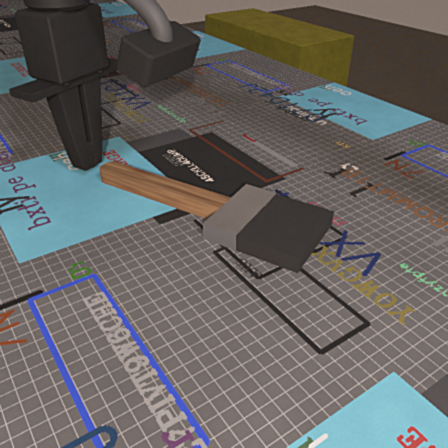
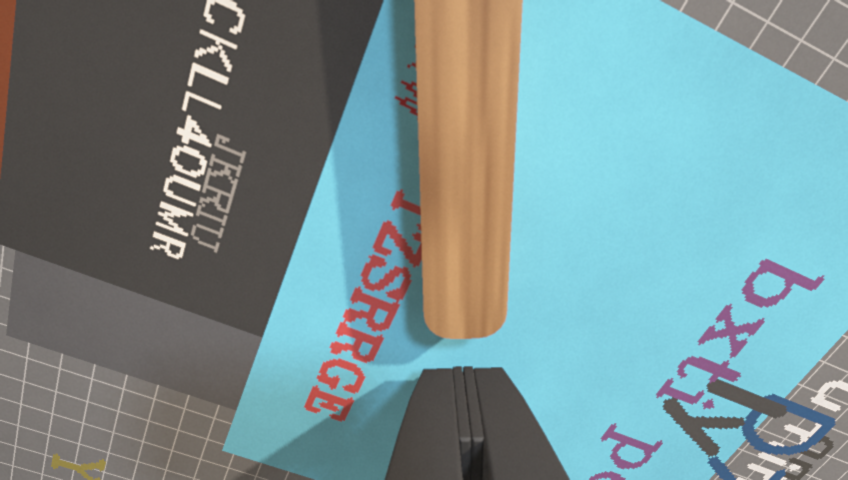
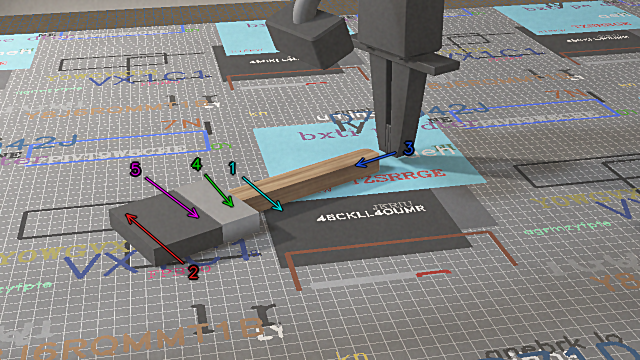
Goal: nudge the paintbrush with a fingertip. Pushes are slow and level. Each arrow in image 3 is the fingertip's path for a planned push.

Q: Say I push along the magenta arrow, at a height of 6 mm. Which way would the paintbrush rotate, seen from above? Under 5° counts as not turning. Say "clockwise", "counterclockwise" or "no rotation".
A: counterclockwise
